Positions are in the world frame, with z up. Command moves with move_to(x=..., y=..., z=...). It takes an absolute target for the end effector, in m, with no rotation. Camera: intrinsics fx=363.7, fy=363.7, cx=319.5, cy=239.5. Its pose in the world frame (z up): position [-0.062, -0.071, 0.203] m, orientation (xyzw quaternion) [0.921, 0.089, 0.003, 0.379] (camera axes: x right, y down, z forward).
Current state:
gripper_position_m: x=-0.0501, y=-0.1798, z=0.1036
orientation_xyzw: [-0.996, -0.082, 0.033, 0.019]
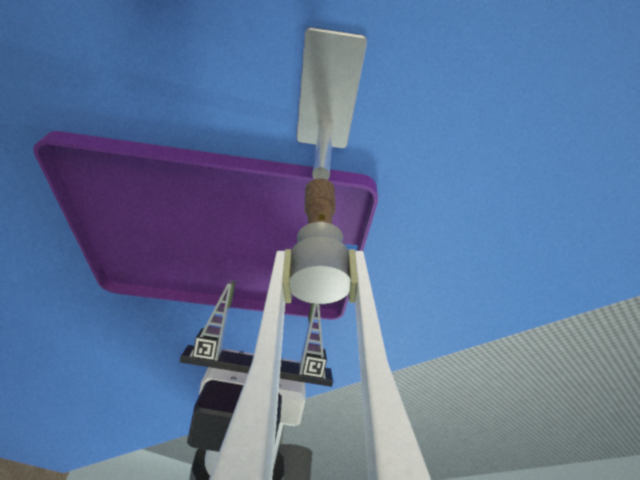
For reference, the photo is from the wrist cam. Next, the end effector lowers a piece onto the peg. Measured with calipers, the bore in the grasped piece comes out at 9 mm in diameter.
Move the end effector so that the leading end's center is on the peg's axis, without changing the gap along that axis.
move_to(x=-0.0506, y=-0.1771, z=0.1036)
